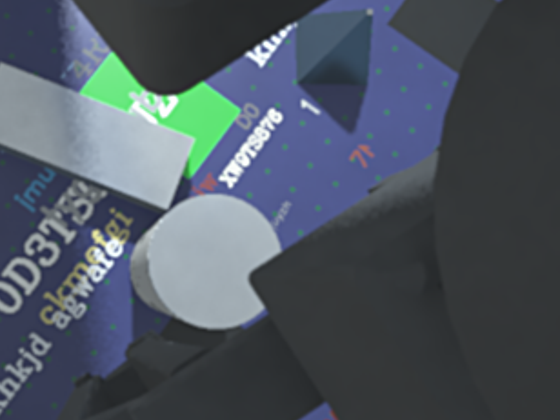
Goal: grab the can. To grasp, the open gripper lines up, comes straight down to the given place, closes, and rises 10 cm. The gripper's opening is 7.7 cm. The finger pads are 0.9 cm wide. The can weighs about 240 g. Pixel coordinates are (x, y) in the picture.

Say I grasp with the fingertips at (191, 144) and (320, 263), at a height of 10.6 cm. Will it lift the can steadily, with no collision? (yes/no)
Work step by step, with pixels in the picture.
Way in: clear.
Between the pads: nothing. They close 0.4 cm to the side of it.
Answer: no
